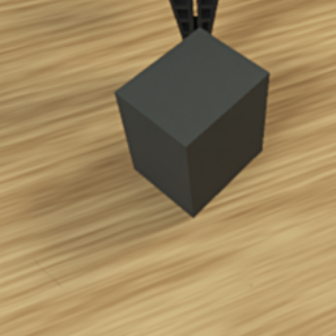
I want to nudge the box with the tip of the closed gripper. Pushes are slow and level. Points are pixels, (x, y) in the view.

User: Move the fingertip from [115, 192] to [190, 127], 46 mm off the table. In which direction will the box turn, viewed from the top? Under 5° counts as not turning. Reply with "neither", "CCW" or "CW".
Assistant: neither
